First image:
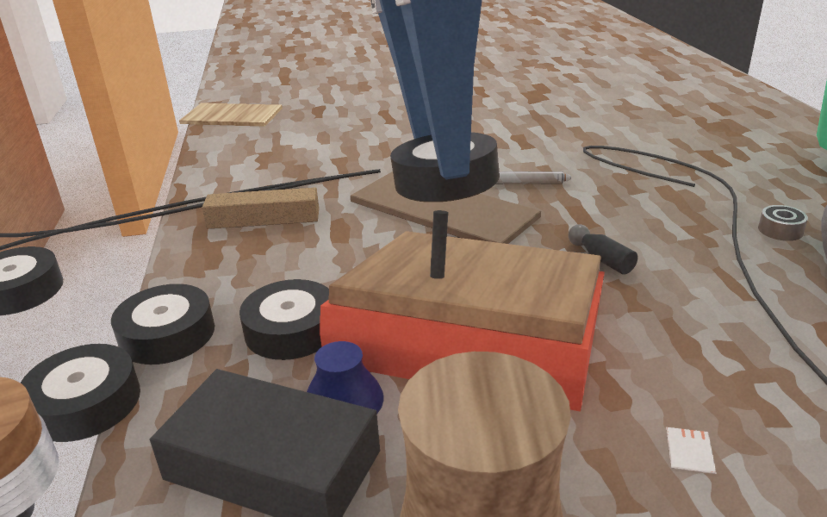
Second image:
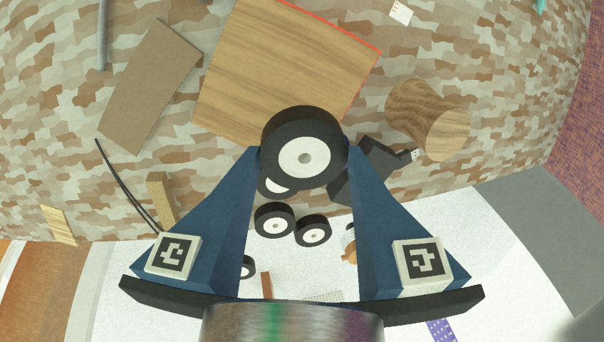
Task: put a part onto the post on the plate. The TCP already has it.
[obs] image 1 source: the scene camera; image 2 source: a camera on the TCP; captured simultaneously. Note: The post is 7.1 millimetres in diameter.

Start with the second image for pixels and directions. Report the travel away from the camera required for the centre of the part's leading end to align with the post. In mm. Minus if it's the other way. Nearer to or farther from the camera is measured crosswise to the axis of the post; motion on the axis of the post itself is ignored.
2.1
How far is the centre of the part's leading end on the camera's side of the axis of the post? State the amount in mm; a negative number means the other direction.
2.1
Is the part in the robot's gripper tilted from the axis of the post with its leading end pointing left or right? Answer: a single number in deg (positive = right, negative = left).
-10
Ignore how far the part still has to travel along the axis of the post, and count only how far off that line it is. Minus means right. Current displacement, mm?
-8.2 mm
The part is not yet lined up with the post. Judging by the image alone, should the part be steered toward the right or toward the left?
Toward the left
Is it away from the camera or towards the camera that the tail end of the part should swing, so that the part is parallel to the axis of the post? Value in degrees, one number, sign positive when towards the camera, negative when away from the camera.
10
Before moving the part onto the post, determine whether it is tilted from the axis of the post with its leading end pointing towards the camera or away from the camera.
Towards
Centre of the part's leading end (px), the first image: (447, 182)
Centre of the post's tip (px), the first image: (440, 212)
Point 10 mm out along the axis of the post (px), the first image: (442, 191)
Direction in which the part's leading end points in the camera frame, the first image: [0.13, 0.89, 0.44]
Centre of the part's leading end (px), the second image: (302, 141)
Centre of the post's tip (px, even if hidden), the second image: (290, 132)
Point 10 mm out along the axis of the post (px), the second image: (288, 137)
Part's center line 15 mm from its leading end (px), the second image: (304, 157)
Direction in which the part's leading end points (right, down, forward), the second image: [-0.12, -0.64, 0.76]
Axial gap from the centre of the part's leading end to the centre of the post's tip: 15.8 mm
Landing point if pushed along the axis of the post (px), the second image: (303, 131)
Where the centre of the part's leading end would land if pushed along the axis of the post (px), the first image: (445, 216)
